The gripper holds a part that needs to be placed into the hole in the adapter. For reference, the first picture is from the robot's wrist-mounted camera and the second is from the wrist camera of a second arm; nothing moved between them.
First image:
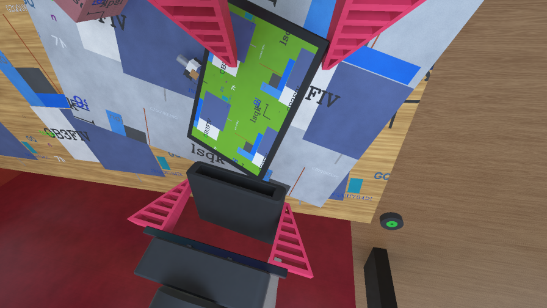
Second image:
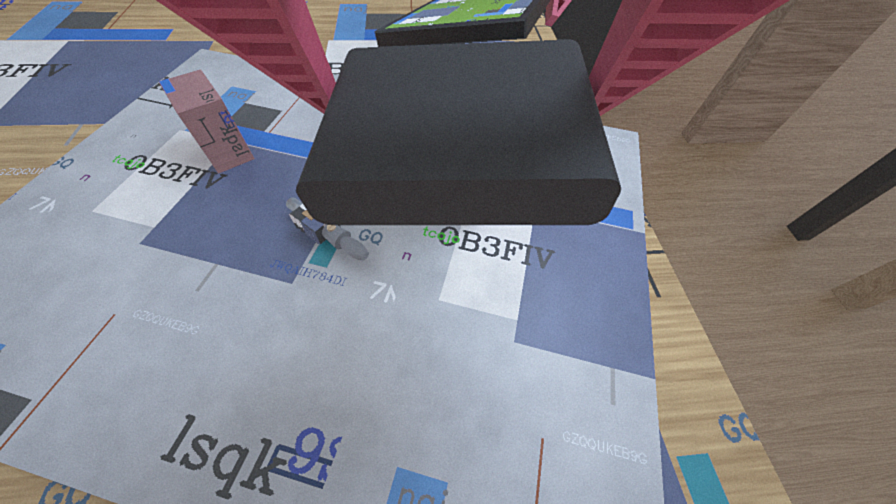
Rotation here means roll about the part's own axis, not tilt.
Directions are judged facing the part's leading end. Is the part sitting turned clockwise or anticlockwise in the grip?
anticlockwise
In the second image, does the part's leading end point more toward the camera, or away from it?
toward
